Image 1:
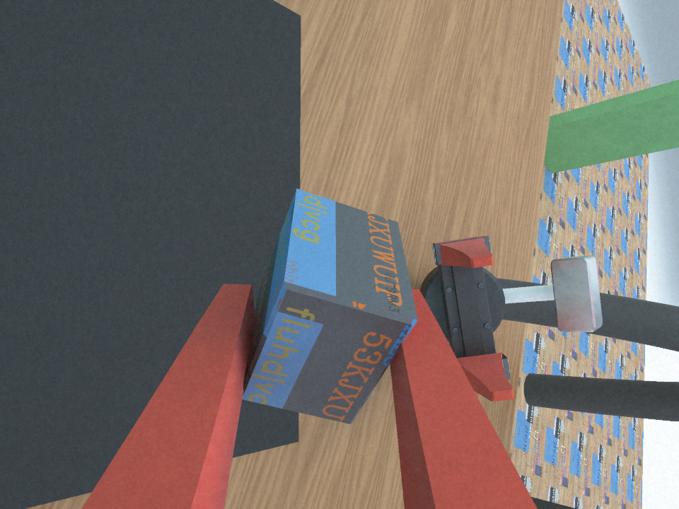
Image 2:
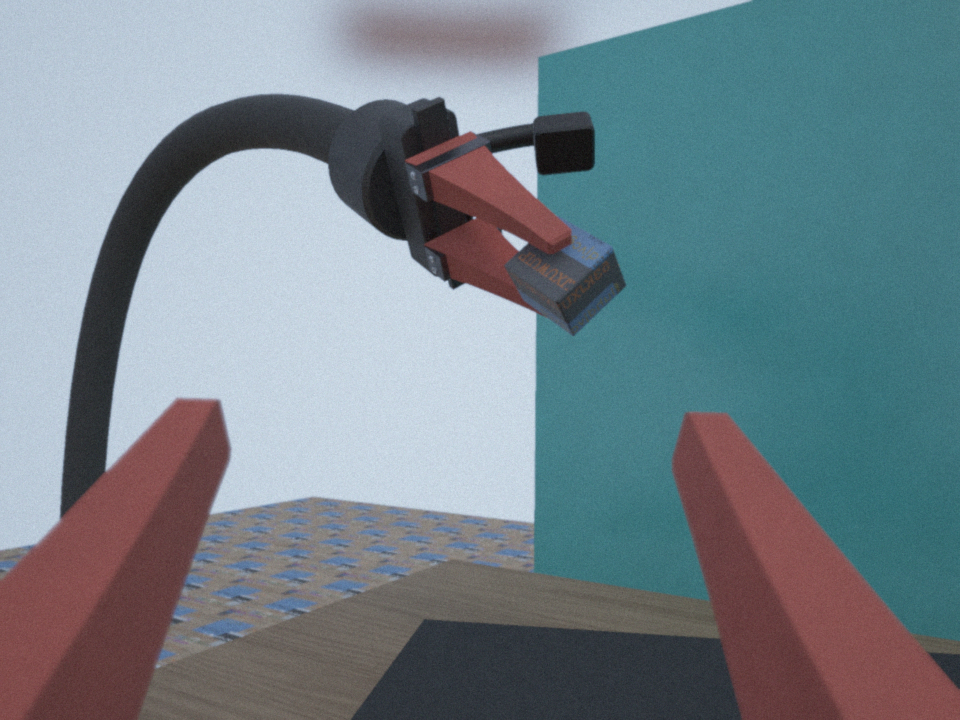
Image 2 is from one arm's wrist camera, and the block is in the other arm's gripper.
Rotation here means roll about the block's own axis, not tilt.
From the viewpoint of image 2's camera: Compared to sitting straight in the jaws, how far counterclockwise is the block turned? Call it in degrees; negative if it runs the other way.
18
